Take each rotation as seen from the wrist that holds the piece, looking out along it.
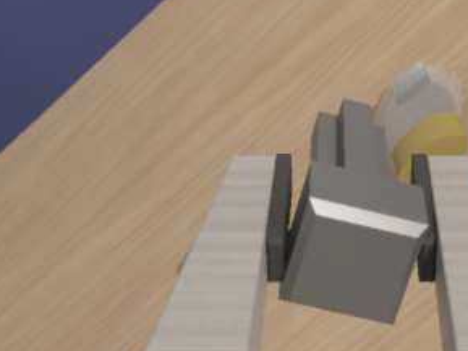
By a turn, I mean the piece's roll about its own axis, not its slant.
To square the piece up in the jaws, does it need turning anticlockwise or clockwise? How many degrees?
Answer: 16 degrees anticlockwise

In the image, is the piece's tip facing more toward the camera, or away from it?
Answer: away

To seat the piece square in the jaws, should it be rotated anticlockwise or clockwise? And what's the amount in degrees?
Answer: 16 degrees anticlockwise
